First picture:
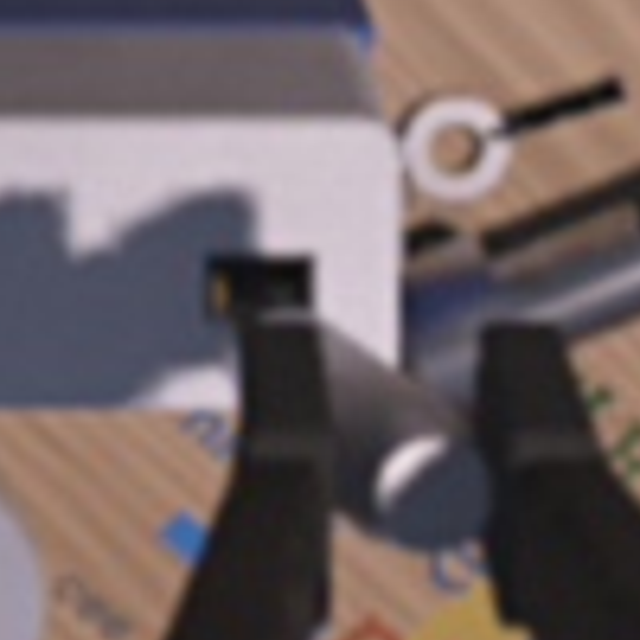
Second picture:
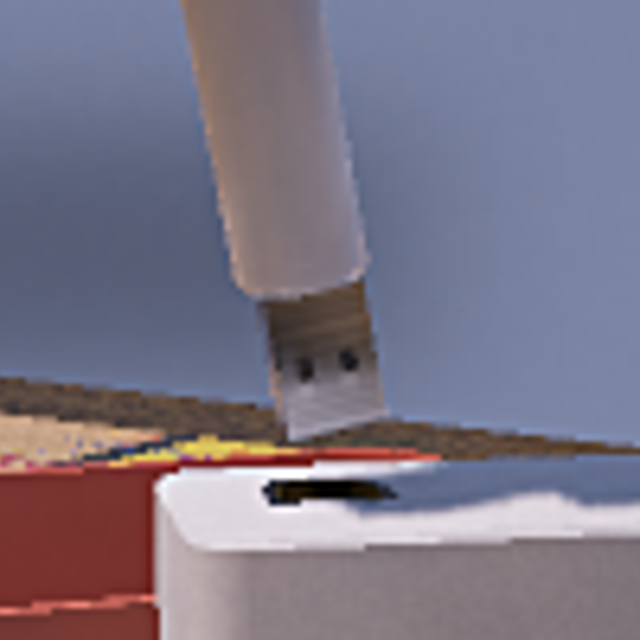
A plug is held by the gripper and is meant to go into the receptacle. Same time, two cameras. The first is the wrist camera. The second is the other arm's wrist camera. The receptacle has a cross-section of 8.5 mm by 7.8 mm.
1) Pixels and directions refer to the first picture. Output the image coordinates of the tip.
x=254, y=341
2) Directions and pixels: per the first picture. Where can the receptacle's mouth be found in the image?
x=259, y=302
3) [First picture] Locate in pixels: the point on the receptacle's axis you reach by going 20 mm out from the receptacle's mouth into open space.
x=268, y=384
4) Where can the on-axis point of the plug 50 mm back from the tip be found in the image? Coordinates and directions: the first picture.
x=424, y=487
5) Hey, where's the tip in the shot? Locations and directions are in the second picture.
x=329, y=417
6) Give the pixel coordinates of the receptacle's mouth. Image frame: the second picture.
x=325, y=490
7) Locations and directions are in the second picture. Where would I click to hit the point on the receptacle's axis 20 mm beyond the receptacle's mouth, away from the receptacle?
x=323, y=238
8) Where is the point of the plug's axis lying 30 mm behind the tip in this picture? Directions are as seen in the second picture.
x=259, y=47
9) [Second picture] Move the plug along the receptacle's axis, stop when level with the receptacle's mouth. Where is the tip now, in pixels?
x=329, y=485
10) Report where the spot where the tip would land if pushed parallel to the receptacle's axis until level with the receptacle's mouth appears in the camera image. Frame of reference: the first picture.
x=252, y=320
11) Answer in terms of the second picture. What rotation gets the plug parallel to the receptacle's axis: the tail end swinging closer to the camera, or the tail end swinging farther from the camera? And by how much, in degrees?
Farther, 11°
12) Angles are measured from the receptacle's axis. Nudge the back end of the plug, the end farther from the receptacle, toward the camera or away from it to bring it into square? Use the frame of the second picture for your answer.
Away from it
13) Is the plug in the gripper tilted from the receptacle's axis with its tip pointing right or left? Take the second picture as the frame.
Right
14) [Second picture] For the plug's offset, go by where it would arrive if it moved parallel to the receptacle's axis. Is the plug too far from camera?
Yes
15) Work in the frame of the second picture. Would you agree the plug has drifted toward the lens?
No
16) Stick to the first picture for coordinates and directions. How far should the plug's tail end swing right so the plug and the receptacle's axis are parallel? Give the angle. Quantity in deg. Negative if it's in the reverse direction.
-12
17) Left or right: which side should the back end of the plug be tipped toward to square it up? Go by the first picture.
Left
